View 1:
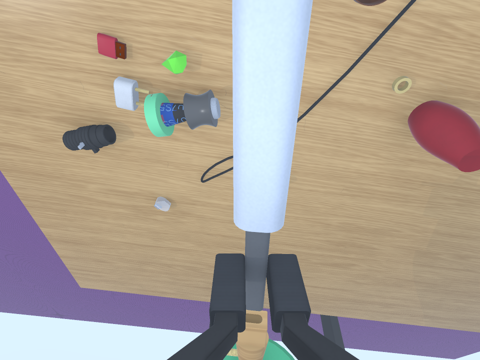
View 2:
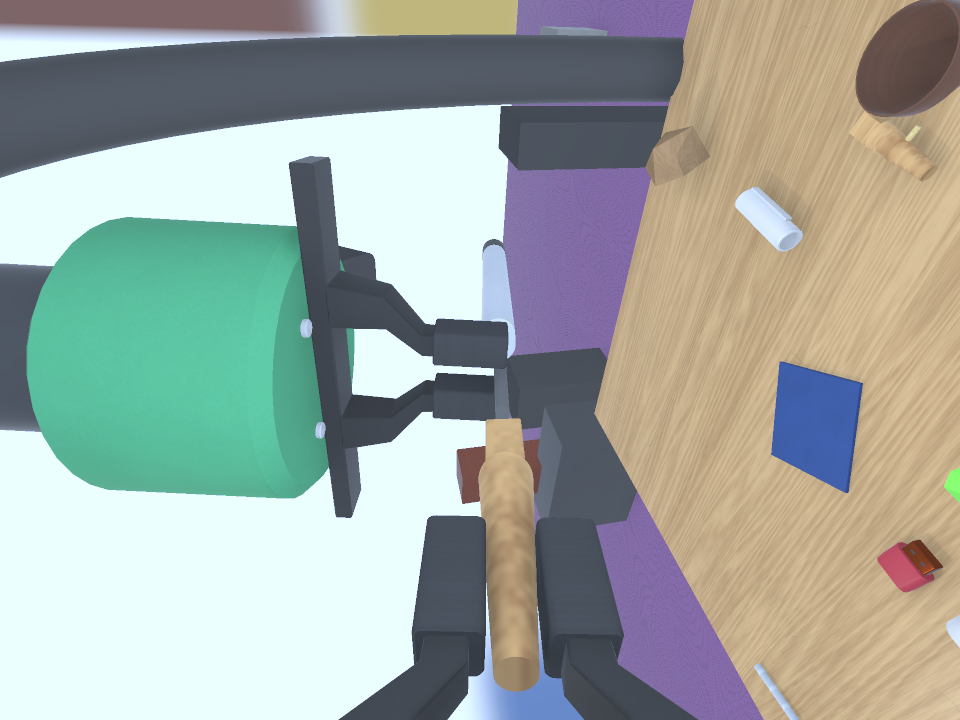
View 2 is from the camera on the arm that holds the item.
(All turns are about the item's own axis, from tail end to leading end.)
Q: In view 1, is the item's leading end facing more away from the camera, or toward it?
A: toward

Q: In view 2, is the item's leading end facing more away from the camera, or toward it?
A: away
